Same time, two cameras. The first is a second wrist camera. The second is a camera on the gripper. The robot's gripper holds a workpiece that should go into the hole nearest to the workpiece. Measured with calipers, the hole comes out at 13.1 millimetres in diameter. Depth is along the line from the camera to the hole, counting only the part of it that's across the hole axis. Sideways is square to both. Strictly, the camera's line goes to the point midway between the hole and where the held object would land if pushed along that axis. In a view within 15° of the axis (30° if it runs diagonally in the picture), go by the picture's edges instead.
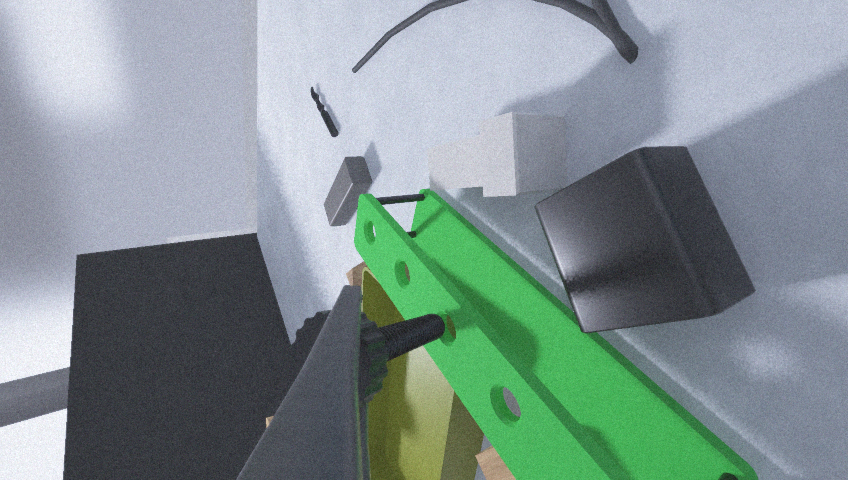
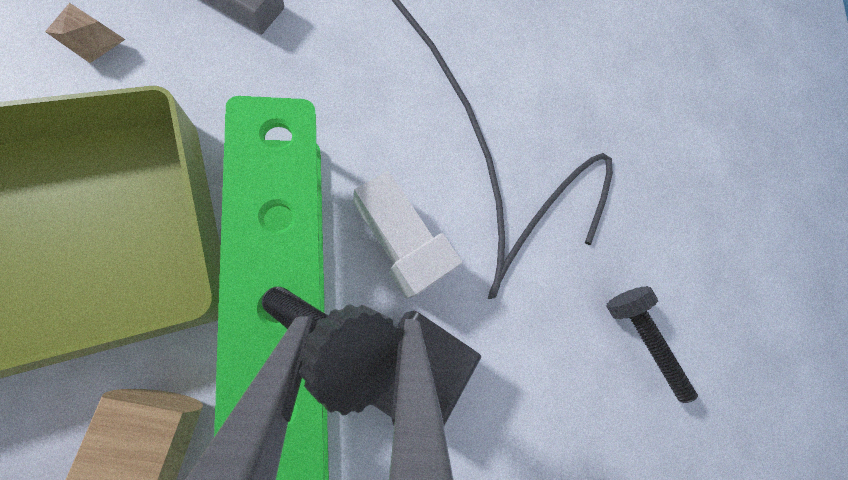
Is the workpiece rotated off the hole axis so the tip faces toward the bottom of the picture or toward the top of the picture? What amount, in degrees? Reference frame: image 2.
up, 17 degrees

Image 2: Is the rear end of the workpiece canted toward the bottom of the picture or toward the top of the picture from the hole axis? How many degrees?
down, 17 degrees

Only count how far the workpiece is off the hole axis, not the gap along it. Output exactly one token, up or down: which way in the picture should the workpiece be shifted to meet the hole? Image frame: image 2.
down

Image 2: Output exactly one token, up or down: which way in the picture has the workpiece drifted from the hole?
up

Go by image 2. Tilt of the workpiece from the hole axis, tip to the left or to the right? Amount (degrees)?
left, 28 degrees

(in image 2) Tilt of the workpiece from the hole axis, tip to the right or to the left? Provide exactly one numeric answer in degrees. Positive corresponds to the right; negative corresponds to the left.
-28
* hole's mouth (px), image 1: (445, 328)
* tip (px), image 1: (433, 326)
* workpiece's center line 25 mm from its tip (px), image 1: (407, 335)
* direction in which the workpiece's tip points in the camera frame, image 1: [0.43, 0.07, 0.90]
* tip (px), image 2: (275, 299)
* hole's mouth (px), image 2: (276, 307)
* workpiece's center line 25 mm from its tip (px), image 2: (298, 316)
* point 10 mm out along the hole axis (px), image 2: (272, 306)
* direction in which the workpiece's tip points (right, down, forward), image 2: [-0.64, -0.12, 0.76]
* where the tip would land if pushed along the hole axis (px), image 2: (277, 300)
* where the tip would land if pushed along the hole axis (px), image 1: (441, 323)

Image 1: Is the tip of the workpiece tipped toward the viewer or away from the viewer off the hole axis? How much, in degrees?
away, 34 degrees

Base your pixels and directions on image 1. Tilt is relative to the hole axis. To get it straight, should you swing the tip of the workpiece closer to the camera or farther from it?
closer
